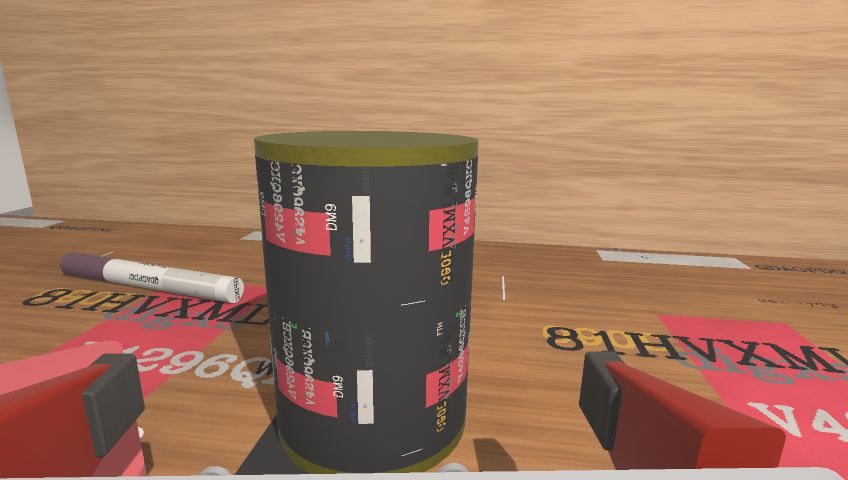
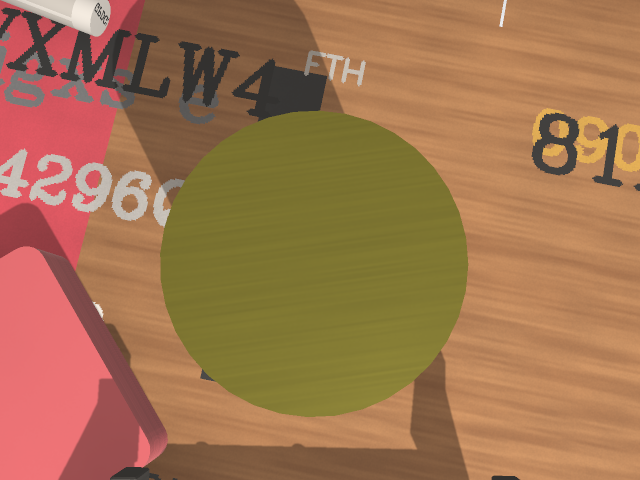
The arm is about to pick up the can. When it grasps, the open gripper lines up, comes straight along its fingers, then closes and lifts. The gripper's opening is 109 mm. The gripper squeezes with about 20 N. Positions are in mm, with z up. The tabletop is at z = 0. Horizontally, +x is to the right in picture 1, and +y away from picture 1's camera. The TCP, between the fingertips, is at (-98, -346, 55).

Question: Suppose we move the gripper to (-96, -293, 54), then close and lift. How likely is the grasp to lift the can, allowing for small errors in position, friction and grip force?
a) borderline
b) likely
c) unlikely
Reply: b
